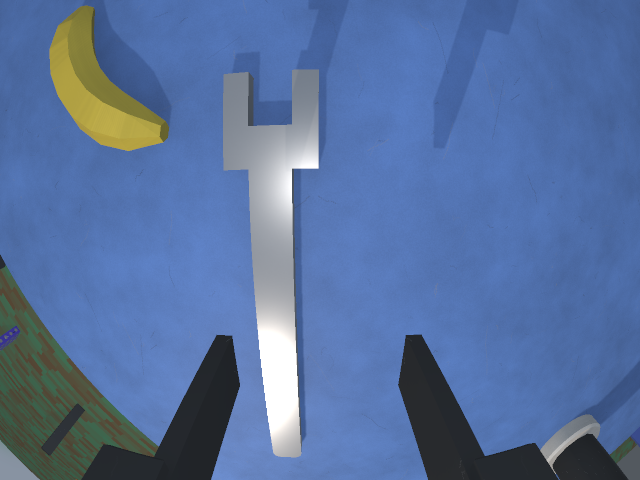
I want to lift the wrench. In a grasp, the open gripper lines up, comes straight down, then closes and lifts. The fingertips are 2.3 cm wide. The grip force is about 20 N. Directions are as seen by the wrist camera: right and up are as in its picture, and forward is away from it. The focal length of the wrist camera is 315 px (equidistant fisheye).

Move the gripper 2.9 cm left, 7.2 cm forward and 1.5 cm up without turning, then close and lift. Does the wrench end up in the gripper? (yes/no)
yes
